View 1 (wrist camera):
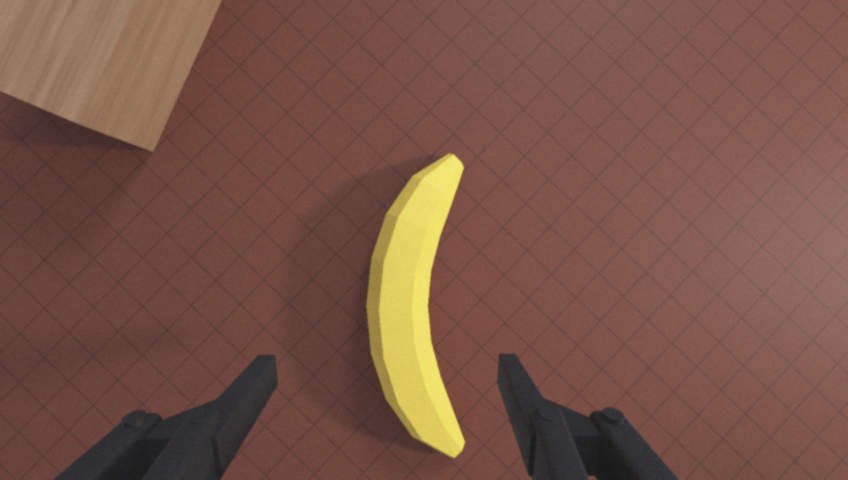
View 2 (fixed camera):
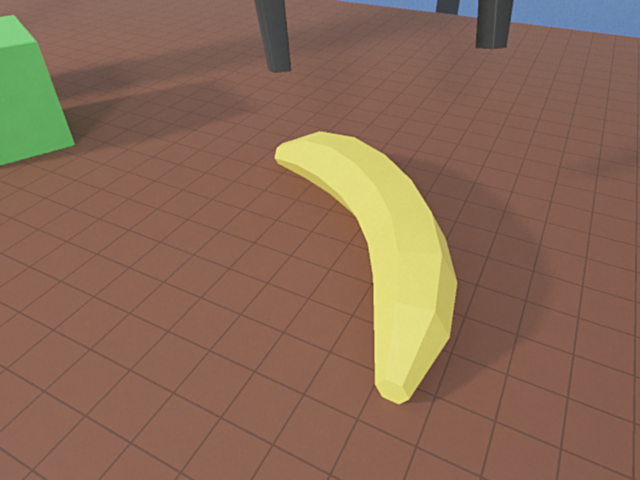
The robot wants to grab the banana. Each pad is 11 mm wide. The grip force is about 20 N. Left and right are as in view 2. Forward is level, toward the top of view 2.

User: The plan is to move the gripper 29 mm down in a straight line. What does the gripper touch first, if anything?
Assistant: Nothing
